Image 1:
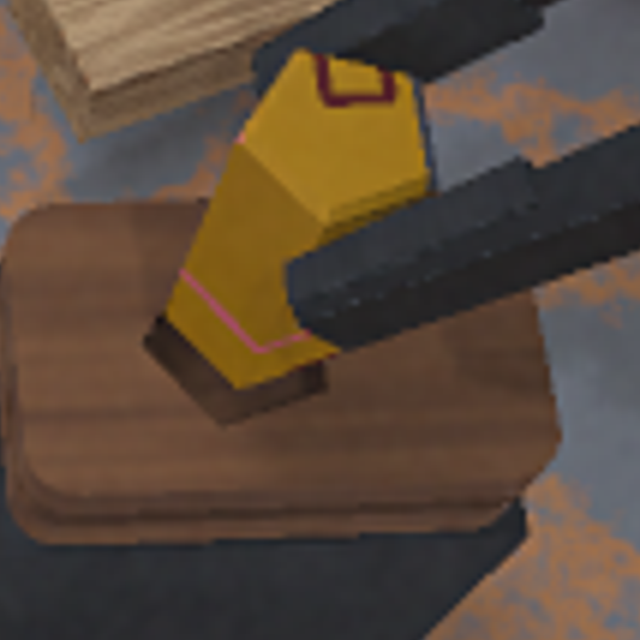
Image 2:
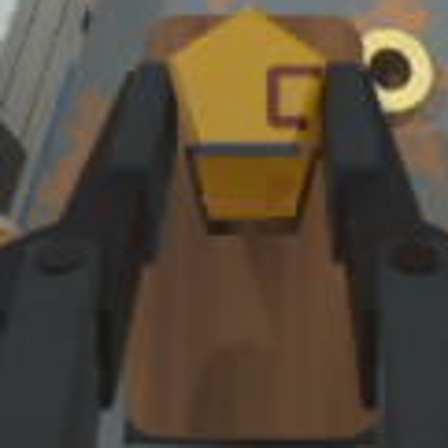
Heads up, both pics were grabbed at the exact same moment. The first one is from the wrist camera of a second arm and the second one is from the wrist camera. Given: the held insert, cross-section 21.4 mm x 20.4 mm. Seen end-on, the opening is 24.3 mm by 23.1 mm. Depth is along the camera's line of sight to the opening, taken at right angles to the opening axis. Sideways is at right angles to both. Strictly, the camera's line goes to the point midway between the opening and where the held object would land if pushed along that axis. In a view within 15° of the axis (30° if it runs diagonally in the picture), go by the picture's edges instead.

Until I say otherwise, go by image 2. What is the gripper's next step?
It's lined up and straight, so slide it straight in.

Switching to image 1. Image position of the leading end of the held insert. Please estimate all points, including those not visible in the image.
(252, 314)

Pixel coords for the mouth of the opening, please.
(239, 340)

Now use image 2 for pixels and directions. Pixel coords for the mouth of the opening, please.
(252, 171)

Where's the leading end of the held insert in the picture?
(251, 161)

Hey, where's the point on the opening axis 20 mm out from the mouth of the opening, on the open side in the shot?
(250, 139)

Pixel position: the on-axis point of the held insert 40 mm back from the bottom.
(246, 84)

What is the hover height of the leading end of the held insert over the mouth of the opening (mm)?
7 mm

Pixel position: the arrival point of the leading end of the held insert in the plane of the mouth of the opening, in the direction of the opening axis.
(252, 171)

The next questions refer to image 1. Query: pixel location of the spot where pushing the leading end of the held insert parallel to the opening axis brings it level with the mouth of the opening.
(239, 340)
